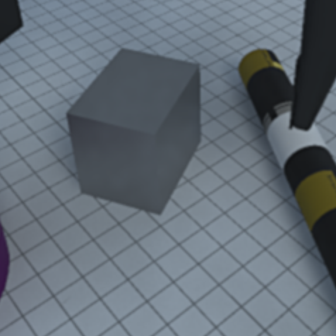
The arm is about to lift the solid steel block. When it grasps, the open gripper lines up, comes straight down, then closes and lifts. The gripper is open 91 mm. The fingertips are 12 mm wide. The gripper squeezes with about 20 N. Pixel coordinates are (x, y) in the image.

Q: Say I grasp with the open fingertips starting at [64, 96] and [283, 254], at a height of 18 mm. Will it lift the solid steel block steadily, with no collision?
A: Yes
